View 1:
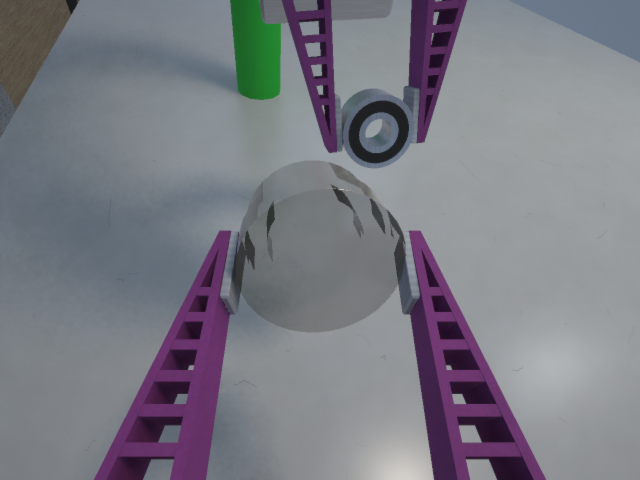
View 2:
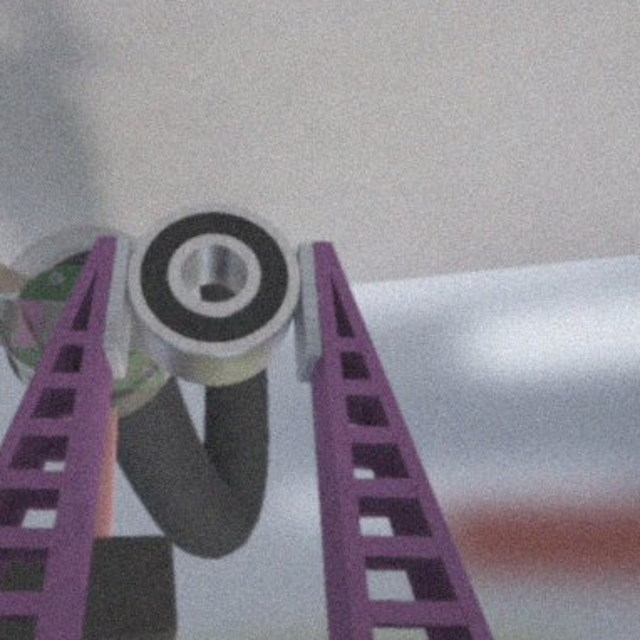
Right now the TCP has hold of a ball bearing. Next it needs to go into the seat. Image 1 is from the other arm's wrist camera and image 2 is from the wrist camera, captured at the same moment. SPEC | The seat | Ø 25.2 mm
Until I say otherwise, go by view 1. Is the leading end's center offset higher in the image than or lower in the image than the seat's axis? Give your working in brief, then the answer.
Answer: Leading end at [378, 133], seat at [310, 221]
Gap along the axis ≈ 26.1 mm
Pushed straight in, it lands at [406, 155]
Its miss has a component of 61.3 px up in the image
Scale that way ≈ 3.36 px/mm
Offset = 61.3 / 3.36 = 18.2 mm
Answer: higher
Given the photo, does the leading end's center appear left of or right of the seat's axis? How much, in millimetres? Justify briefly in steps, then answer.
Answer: Leading end at [378, 133], seat at [310, 221]
Gap along the axis ≈ 26.1 mm
Pushed straight in, it lands at [406, 155]
Its miss has a component of 92.6 px right
Scale that way ≈ 3.5 px/mm
Offset = 92.6 / 3.5 = 26.5 mm
Answer: right, 26.5 mm
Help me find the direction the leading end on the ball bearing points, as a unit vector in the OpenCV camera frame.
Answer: [0.14, 0.53, -0.84]
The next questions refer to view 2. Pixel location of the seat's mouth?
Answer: [81, 295]
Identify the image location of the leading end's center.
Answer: [212, 309]
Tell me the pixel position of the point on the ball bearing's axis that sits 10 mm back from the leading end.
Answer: [214, 279]
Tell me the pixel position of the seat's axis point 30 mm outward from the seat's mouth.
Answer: [50, 207]
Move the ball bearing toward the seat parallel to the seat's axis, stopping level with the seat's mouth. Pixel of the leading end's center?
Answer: [210, 372]
